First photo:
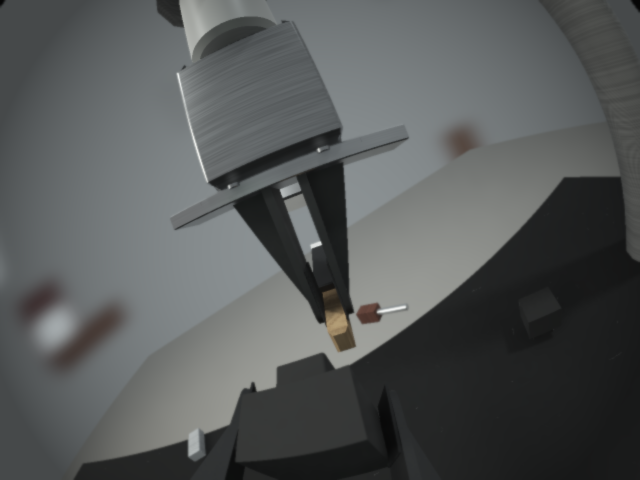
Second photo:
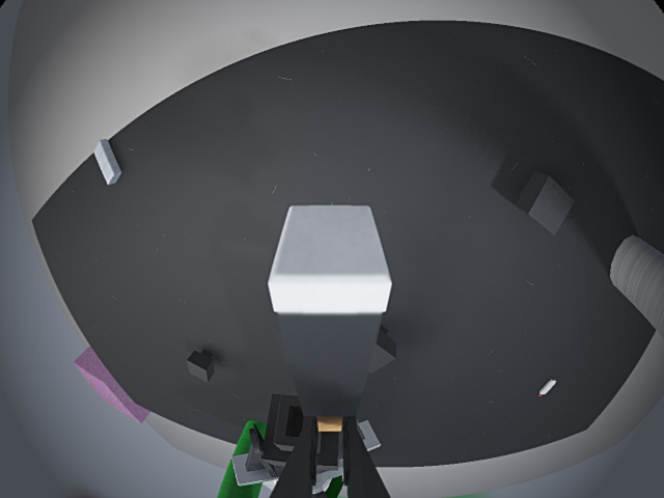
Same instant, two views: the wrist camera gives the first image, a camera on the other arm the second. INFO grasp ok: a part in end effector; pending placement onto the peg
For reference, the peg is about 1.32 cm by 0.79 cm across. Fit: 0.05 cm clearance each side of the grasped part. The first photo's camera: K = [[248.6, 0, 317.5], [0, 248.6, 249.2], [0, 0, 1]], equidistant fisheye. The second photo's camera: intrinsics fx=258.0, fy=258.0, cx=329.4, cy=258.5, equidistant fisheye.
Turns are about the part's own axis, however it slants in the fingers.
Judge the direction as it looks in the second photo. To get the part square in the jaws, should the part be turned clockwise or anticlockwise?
Anticlockwise
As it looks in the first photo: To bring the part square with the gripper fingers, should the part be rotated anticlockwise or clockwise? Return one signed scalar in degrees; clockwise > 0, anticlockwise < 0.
23
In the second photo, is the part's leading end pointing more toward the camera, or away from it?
Toward
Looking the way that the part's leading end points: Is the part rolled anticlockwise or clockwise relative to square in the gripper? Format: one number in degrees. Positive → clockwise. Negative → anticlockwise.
-23
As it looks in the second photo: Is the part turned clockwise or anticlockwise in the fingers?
Clockwise
